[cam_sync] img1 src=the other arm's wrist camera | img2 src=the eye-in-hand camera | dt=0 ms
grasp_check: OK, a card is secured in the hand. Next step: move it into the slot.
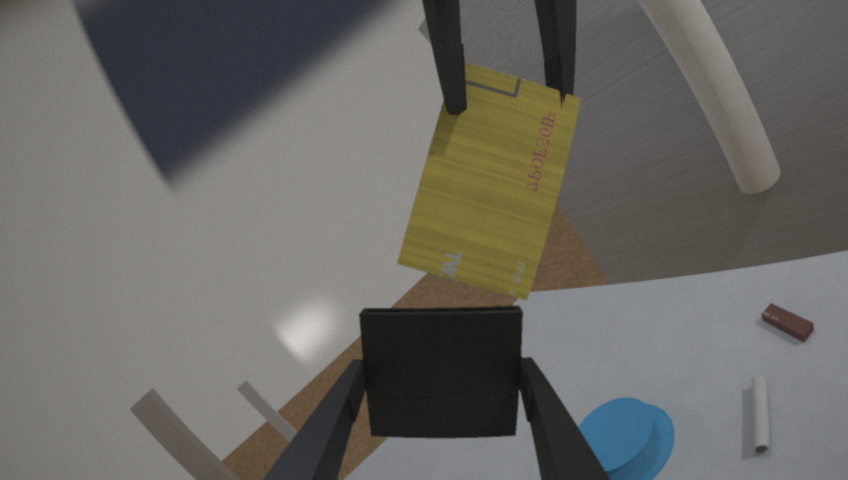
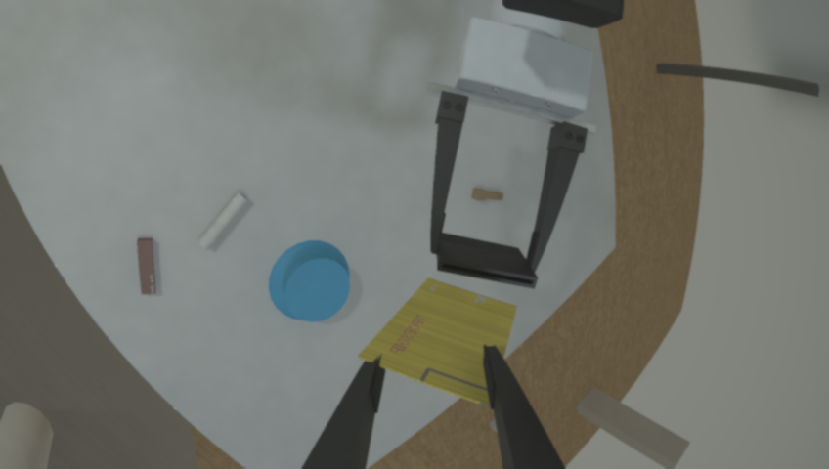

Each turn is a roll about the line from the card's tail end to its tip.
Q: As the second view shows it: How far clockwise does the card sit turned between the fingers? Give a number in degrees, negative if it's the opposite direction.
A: +15.4
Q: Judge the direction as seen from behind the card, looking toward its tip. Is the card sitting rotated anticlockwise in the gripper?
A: no
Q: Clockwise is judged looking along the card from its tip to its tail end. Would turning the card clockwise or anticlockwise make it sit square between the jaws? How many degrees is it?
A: clockwise, 15.4°
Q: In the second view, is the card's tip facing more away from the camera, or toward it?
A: away
